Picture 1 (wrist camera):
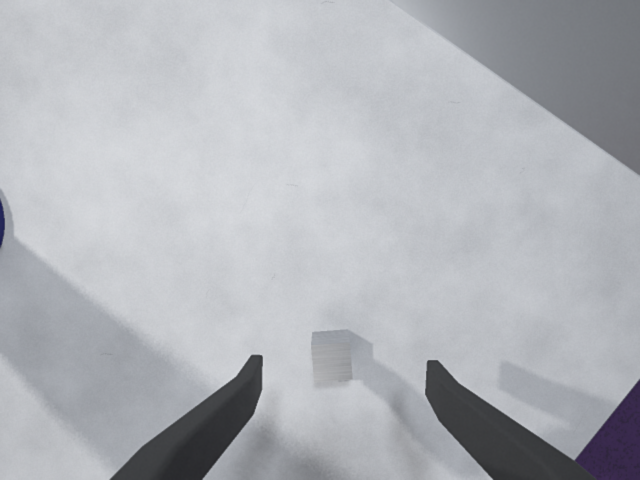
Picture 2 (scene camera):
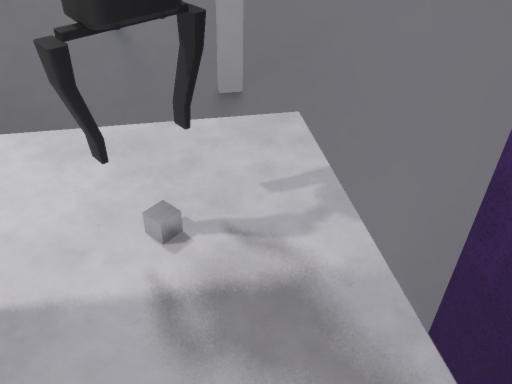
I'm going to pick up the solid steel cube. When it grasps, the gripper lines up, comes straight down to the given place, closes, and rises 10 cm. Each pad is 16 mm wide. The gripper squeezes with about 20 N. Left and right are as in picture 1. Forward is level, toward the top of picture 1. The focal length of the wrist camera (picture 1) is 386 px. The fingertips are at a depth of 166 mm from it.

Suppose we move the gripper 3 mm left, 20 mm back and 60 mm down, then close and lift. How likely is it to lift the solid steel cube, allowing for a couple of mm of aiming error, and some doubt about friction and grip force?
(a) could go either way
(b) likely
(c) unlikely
a

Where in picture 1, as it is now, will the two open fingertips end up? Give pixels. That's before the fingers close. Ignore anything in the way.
(273, 359) and (392, 363)

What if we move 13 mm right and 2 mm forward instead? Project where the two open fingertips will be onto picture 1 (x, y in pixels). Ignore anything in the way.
(292, 369) and (455, 374)

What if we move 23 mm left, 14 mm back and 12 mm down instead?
(218, 388) and (368, 393)

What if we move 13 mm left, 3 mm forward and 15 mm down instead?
(240, 353) and (390, 358)

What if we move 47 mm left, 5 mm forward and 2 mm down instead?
(157, 359) and (317, 364)

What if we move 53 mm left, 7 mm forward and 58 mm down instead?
(187, 315) and (308, 319)

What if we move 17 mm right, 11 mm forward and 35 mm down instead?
(306, 321) and (443, 325)

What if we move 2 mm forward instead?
(262, 368) and (425, 373)

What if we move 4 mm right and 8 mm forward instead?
(270, 355) and (434, 360)
